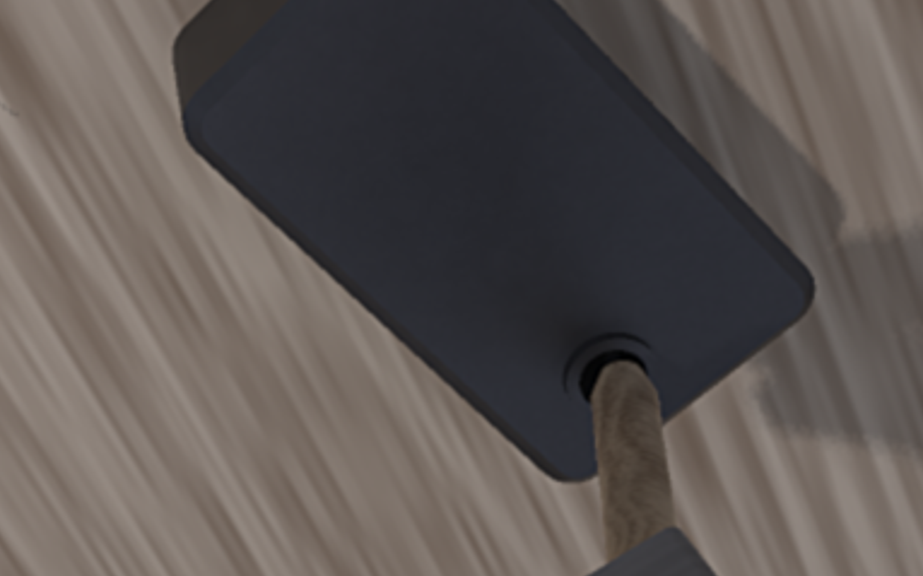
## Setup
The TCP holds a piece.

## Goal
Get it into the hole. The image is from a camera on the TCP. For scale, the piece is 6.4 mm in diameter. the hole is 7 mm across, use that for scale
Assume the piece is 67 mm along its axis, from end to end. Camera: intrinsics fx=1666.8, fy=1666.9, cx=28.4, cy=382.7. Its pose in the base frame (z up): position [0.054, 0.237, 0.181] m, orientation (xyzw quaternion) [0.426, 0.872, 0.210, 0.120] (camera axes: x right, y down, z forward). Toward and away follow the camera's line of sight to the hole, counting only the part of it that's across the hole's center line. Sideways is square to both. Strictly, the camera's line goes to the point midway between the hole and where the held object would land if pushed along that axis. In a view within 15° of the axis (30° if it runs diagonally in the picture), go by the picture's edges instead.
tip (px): (621, 378)
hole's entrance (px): (613, 379)
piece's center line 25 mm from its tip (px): (640, 532)
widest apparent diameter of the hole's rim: 71 px
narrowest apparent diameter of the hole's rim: 57 px
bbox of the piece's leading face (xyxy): [599, 361, 644, 396]
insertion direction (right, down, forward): [0.03, -0.47, 0.88]
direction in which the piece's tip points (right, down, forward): [0.21, -0.56, 0.80]

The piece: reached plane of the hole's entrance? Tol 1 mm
yes
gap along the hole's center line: 0.6 mm
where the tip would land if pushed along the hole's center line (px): (620, 376)
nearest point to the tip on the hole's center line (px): (614, 382)
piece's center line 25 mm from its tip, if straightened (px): (700, 508)

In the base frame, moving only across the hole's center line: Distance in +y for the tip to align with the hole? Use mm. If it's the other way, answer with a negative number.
-0.3

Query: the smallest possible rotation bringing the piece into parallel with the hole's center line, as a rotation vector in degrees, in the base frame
[-4, -12, 0]

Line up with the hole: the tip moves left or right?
left

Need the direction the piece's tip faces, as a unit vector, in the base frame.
[-0.21, 0.07, -0.97]

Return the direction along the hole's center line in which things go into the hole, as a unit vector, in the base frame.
[0.00, 0.00, -1.00]

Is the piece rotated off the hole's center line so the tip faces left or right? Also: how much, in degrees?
right, 13°
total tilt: 13°
